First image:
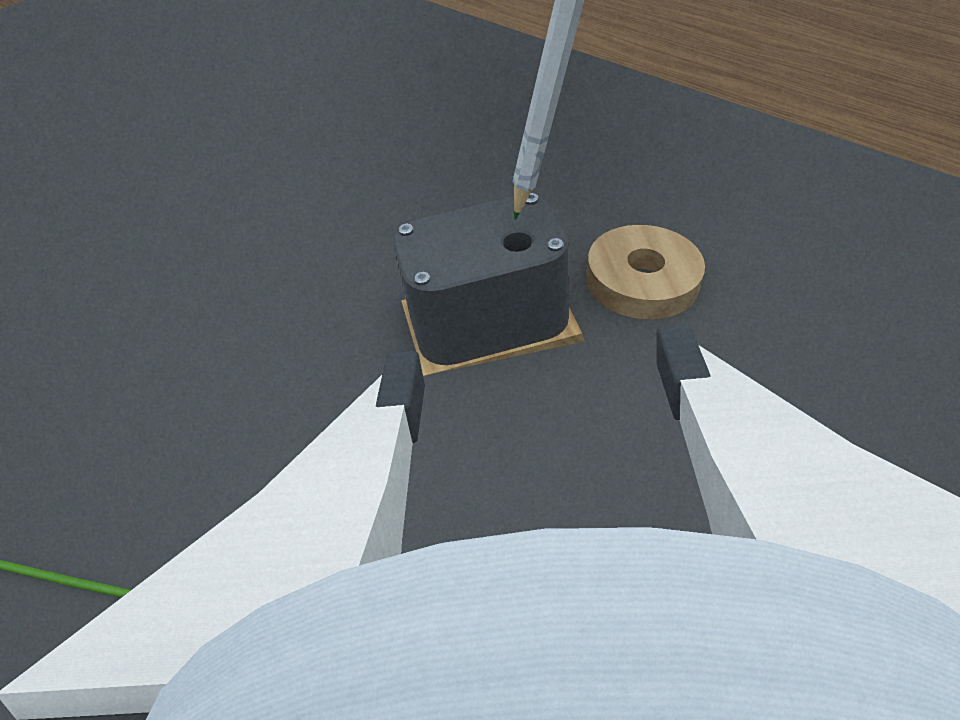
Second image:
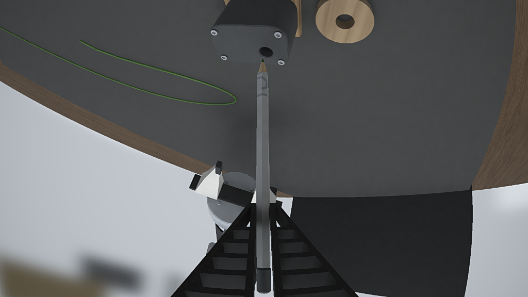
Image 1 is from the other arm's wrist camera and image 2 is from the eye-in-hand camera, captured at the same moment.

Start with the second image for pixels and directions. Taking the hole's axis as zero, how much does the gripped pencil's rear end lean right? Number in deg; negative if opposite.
15
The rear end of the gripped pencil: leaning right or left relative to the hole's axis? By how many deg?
right, 15°
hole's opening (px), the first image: [517, 240]
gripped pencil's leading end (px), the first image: [515, 218]
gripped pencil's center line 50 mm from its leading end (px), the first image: [553, 66]
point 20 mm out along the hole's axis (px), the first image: [513, 188]
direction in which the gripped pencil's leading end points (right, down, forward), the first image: [-0.16, 0.67, 0.73]
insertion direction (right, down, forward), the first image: [0.09, 0.65, 0.75]
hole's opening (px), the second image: [265, 52]
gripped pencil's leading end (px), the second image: [262, 59]
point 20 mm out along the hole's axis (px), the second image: [257, 74]
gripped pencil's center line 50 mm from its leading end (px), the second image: [262, 129]
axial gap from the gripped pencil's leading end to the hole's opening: 0.008 m
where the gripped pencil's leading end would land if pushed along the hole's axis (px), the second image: [265, 51]
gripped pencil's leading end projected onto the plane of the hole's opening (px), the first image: [516, 237]
